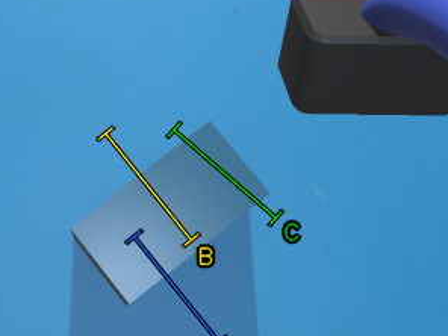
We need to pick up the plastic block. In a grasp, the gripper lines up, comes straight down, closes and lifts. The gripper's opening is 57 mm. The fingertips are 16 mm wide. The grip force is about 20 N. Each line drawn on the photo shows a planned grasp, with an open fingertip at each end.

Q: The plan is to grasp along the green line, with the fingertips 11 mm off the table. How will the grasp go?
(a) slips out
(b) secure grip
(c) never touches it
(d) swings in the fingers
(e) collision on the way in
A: b
